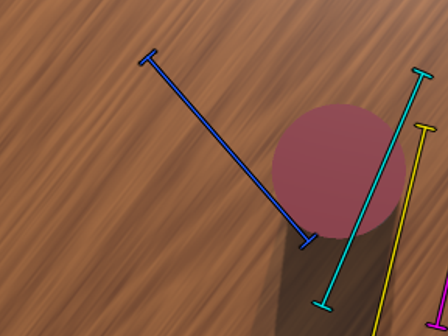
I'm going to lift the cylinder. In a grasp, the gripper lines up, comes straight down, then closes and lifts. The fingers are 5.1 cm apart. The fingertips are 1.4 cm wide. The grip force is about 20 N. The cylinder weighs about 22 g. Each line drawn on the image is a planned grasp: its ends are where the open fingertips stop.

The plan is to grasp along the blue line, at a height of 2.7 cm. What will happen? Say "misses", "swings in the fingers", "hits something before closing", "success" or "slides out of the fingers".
hits something before closing
